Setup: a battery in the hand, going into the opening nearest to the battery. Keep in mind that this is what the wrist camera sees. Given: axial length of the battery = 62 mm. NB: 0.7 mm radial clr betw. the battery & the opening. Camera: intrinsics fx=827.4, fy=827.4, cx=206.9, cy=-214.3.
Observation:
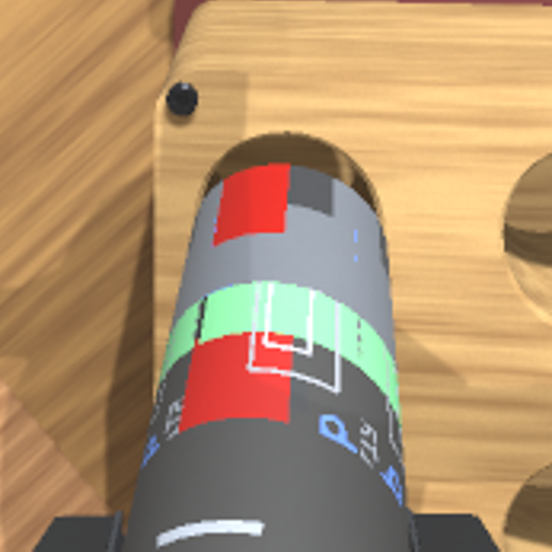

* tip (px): (288, 246)
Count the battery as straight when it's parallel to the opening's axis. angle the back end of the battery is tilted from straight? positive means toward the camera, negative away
-15°
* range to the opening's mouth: 18.0 cm
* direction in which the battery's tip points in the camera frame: [0.15, -0.25, 0.96]
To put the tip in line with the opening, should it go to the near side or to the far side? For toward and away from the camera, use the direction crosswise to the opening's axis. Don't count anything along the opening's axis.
far side
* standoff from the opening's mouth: 0.0187 m
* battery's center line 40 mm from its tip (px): (270, 501)
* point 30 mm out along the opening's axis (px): (290, 328)
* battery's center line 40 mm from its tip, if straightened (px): (293, 426)
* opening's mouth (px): (288, 227)
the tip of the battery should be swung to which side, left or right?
left
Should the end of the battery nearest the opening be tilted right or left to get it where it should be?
left
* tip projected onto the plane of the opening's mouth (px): (287, 193)
